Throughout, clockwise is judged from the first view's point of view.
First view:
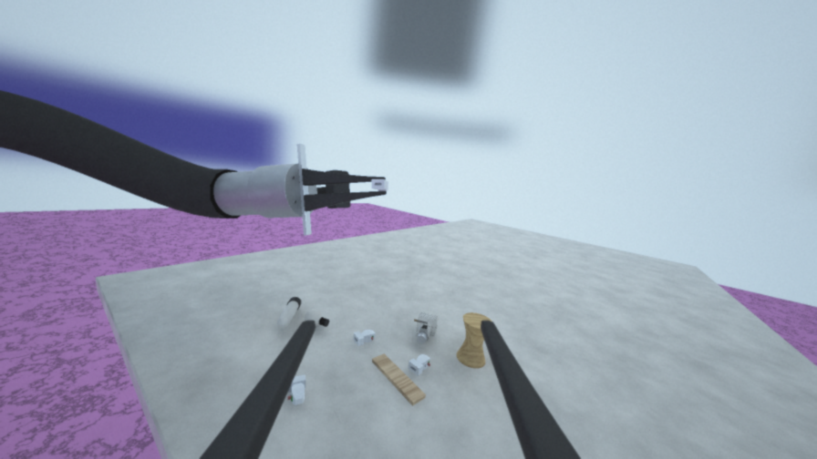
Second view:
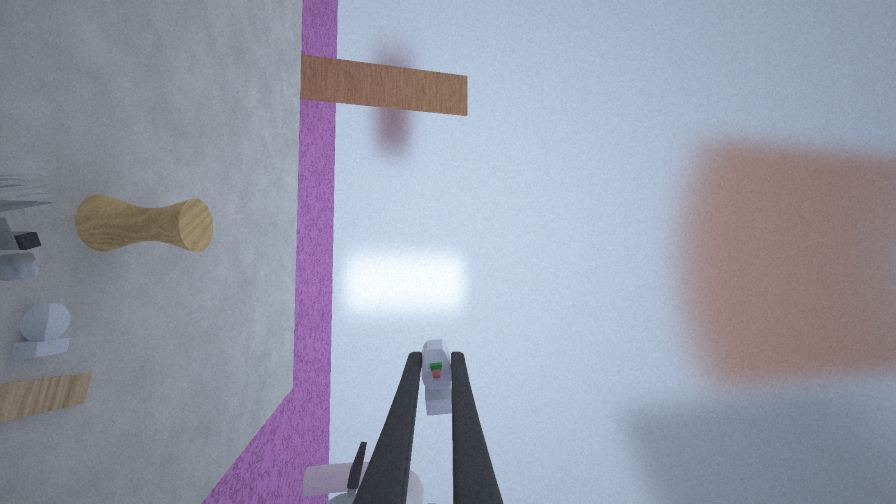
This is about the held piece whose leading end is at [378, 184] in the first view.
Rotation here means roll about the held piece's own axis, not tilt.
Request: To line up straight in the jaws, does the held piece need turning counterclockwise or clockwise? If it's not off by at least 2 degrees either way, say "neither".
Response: Counterclockwise
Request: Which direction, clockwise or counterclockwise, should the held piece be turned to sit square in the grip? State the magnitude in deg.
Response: 4 degrees counterclockwise
